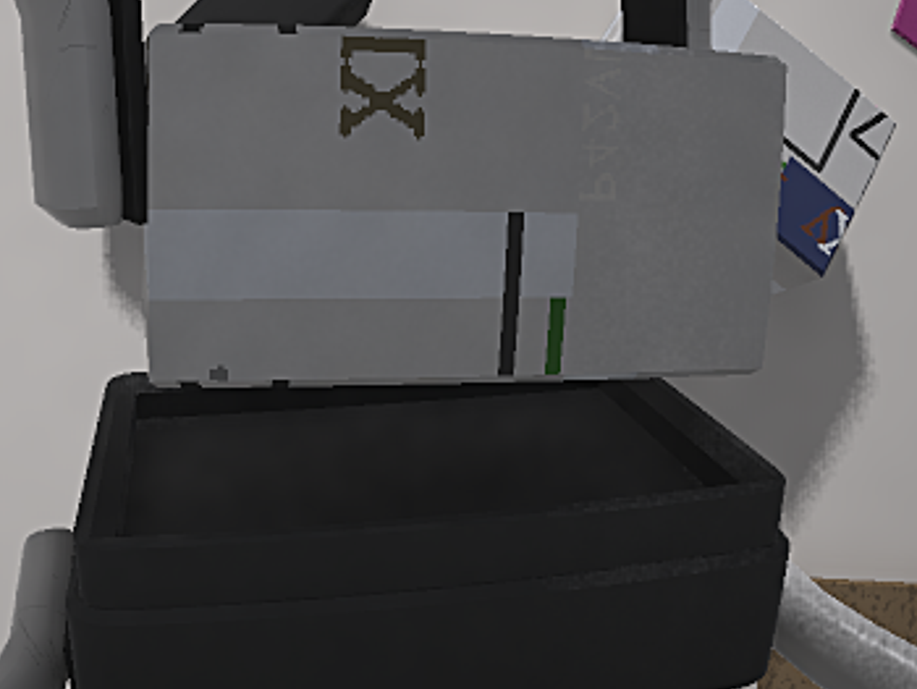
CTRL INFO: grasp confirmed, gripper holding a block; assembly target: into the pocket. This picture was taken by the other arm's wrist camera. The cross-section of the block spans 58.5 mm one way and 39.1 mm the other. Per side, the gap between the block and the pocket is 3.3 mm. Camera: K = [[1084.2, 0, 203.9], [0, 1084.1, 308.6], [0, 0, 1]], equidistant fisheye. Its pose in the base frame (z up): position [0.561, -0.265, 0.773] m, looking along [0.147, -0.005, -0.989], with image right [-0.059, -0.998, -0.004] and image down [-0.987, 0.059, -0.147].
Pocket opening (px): [407, 423]
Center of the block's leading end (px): [425, 333]
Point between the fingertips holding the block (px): [436, 179]
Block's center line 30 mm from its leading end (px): [436, 44]
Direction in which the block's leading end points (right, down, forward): [-0.01, 0.98, 0.21]
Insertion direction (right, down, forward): [0.06, 0.97, 0.25]
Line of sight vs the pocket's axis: 69°
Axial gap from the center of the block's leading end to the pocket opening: 12.9 mm
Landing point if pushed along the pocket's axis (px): [424, 447]

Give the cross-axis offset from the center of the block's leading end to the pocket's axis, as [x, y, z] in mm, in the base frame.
[3.0, 0.4, -7.1]

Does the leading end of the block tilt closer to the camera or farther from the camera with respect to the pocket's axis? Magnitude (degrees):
Closer, 3°

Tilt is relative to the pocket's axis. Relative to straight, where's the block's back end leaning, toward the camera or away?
It's leaning away from the camera.

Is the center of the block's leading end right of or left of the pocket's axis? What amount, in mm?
Right, 2.0 mm

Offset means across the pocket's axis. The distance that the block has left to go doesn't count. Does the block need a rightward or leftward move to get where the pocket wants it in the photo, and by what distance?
Leftward, 2.0 mm

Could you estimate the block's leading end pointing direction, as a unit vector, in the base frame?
[-0.93, 0.06, -0.35]

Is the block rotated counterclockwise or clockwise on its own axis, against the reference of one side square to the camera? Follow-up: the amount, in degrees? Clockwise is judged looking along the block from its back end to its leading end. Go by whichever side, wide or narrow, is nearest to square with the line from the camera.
Counterclockwise, 16°

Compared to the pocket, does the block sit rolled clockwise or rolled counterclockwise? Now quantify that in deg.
Counterclockwise, 3°

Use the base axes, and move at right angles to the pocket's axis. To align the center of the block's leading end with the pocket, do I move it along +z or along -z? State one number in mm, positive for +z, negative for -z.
-7.1

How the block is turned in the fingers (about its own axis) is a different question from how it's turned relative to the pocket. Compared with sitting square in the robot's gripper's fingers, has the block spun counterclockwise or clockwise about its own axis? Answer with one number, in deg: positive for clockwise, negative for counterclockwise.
+21

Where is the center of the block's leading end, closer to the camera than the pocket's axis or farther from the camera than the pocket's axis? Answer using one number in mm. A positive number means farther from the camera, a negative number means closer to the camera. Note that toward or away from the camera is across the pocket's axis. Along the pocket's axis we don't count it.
-7.5

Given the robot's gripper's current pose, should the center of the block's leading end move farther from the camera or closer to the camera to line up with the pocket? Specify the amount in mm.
Farther, 7.5 mm
